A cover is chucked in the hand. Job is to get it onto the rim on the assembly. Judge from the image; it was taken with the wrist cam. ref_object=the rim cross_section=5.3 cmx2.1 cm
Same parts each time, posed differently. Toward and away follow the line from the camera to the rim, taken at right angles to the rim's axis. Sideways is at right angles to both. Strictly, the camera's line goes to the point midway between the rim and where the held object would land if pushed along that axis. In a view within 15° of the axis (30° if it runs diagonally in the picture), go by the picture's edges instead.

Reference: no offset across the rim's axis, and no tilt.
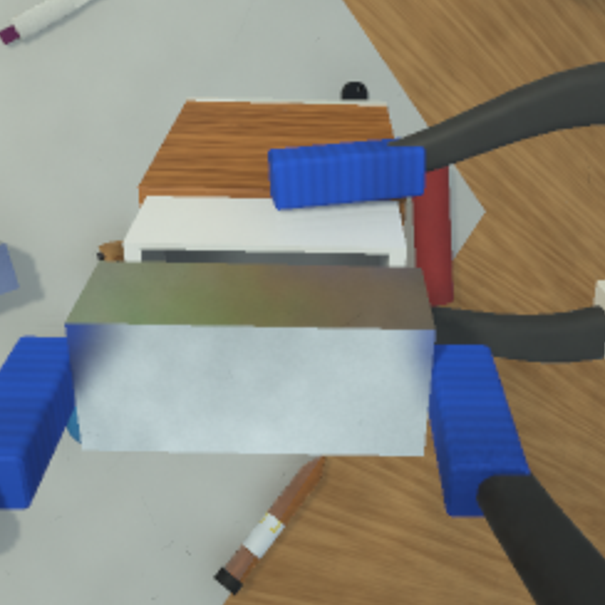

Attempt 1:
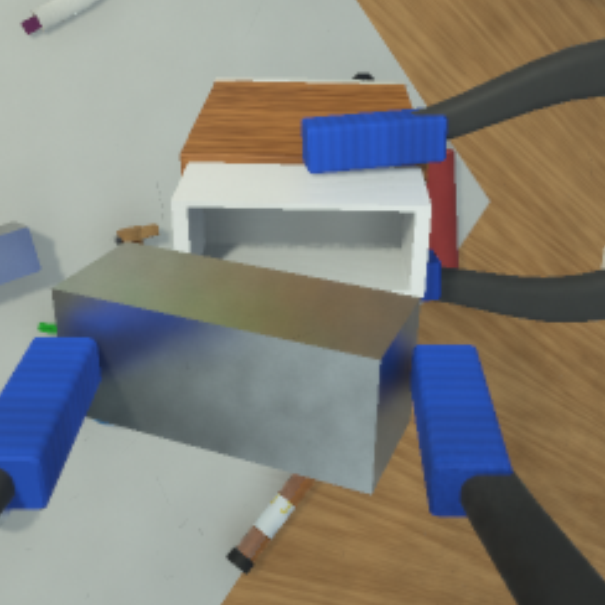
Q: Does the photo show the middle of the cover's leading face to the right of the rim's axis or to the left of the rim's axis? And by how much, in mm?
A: left, 5.3 mm
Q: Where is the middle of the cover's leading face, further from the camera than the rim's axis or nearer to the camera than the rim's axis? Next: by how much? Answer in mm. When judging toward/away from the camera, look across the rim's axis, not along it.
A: further, 2.8 mm
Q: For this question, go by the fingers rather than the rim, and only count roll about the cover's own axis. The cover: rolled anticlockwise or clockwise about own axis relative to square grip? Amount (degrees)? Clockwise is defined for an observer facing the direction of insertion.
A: clockwise, 0.3°
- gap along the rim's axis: 28.4 mm

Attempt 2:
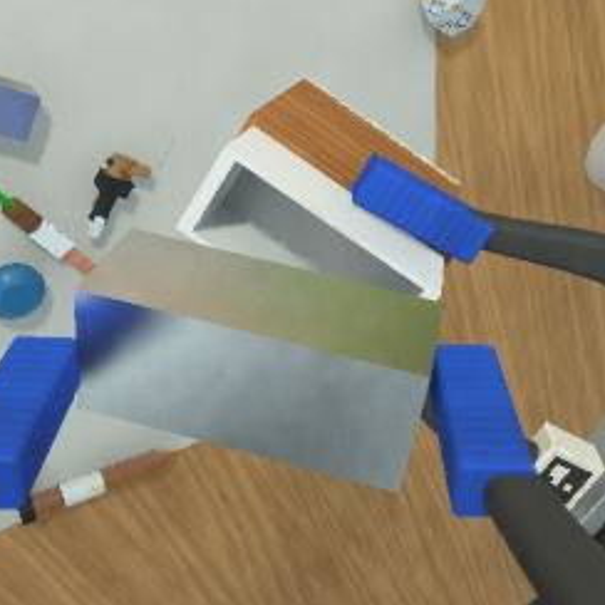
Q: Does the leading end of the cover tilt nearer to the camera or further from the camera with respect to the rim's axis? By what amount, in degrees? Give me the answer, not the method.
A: nearer, 10.1°
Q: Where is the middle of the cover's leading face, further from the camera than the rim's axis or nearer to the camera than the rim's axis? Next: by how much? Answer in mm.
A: further, 2.9 mm
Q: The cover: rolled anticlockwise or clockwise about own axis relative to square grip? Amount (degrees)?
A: clockwise, 7.0°
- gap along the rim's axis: 25.8 mm

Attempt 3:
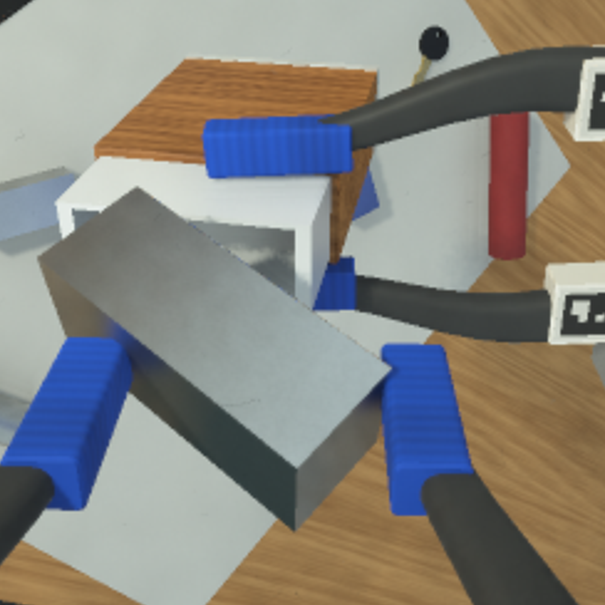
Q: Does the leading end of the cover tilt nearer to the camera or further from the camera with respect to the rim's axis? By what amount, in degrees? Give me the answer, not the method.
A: nearer, 28.8°
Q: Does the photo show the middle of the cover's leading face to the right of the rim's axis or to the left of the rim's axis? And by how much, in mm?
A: right, 16.8 mm
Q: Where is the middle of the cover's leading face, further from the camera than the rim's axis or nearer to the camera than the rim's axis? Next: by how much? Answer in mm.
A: nearer, 15.2 mm
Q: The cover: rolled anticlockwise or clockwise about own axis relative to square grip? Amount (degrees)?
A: clockwise, 1.8°
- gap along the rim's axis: 25.1 mm
